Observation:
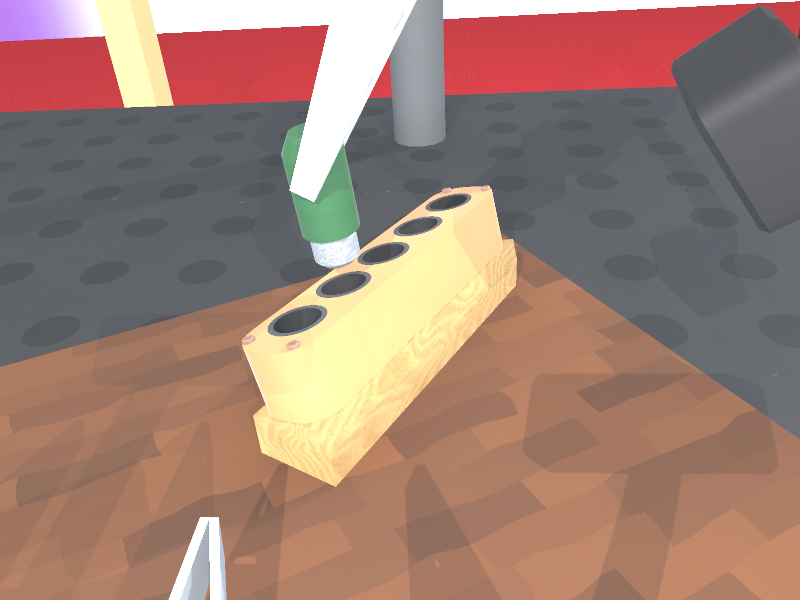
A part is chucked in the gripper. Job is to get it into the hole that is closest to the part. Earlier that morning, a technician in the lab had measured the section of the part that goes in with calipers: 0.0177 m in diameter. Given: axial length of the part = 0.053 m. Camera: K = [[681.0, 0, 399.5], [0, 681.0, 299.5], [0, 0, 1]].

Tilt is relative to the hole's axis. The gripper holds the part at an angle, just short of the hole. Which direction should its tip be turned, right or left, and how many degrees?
Right, 4 degrees

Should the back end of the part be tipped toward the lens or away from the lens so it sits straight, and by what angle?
Away from the lens, 10°

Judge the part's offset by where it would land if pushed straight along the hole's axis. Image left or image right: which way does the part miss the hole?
Image right

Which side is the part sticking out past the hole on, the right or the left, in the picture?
right

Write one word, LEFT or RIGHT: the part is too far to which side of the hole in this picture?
RIGHT
